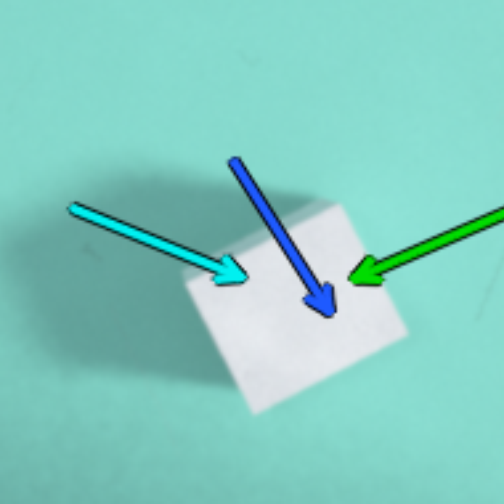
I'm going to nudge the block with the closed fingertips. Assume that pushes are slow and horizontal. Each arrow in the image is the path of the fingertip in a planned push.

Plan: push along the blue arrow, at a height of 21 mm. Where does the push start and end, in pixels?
From (234, 162) to (329, 311)

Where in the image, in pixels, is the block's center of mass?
(289, 301)

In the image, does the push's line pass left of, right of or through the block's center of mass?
Right of it

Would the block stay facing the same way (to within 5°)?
No.
